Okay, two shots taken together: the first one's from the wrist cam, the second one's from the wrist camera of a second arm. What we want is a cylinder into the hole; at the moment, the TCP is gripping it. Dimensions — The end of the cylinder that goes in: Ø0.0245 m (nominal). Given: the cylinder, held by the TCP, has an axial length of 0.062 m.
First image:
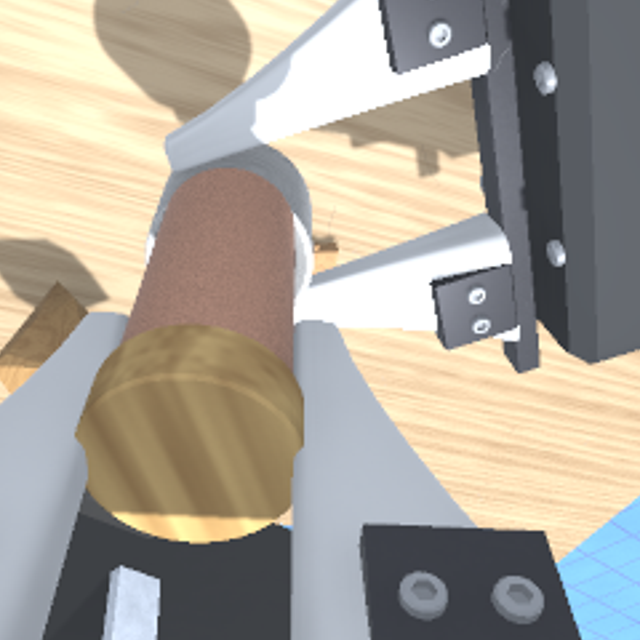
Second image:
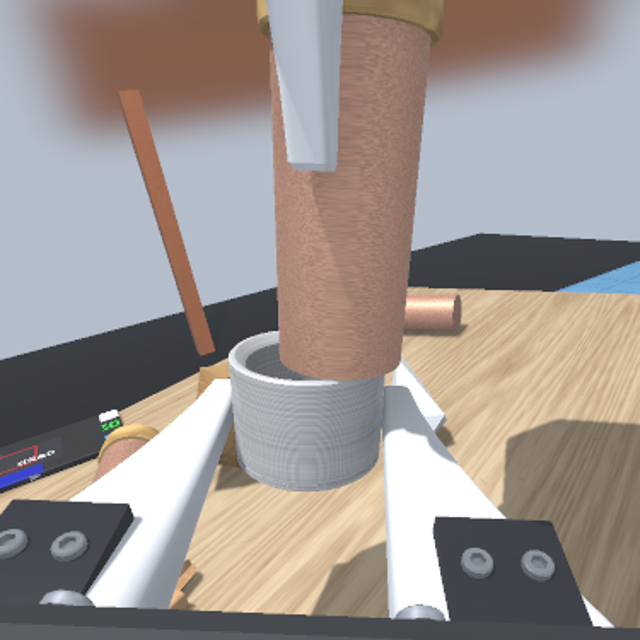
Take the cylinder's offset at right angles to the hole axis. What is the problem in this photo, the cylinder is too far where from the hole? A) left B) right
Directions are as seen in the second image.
B

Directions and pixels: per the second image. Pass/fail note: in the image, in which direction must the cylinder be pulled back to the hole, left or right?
Left

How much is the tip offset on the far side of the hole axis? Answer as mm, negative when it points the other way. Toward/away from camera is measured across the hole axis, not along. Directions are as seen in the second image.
-3

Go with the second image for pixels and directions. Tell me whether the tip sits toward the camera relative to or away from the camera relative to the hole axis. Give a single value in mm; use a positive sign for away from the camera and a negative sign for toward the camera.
-3

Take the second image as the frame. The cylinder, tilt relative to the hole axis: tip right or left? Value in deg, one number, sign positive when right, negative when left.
0

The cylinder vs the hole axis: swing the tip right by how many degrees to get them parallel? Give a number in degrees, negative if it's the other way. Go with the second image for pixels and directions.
0
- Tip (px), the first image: x=229, y=231
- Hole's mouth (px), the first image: x=228, y=264
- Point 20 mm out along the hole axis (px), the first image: x=220, y=322
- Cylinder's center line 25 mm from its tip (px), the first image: x=217, y=302
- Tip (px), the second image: x=340, y=356
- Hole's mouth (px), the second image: x=308, y=351
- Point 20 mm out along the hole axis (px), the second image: x=307, y=251
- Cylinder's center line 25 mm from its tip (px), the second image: x=344, y=224
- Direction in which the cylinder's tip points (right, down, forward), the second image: [-0.04, 0.89, 0.46]
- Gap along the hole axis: 0 mm
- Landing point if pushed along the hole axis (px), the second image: x=340, y=357
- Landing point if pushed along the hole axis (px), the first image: x=229, y=230
